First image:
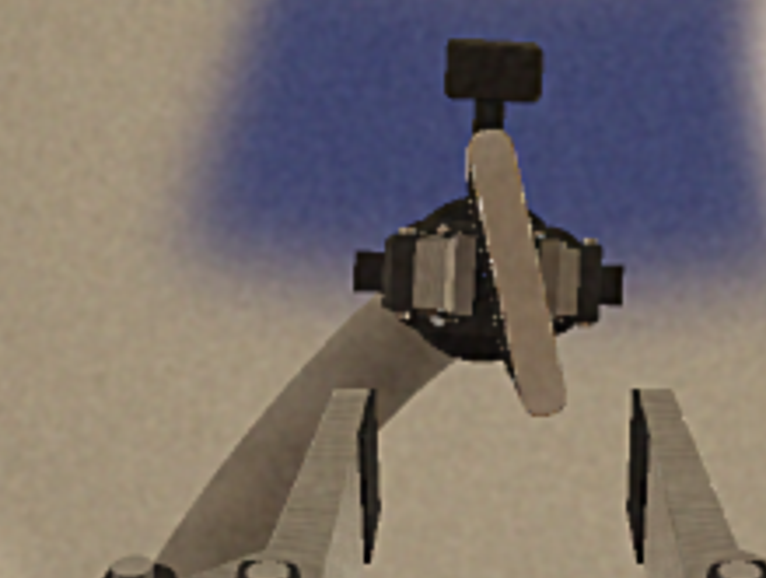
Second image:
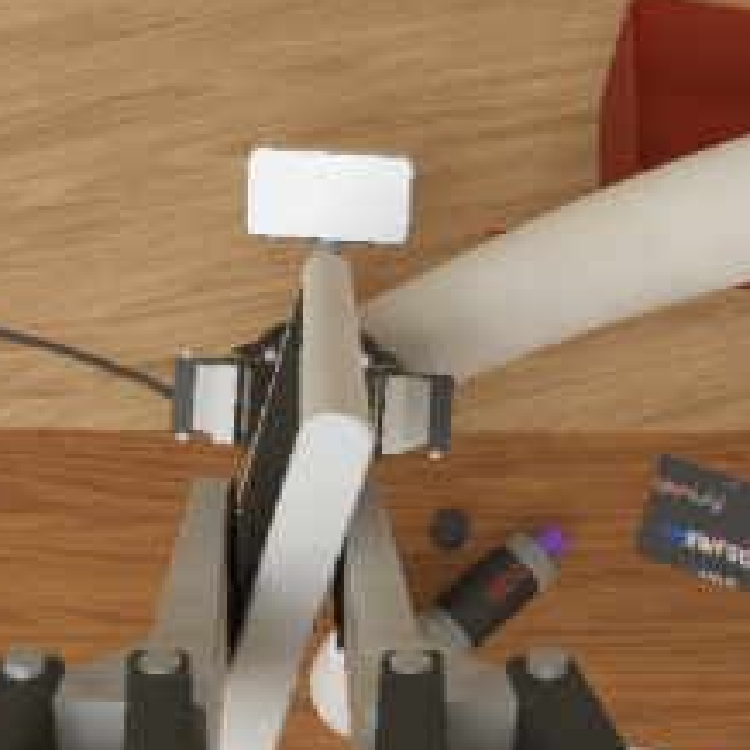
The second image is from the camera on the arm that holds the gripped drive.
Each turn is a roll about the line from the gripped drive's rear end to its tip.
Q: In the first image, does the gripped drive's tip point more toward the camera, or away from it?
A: Toward
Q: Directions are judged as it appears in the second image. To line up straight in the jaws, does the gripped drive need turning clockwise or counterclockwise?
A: Counterclockwise
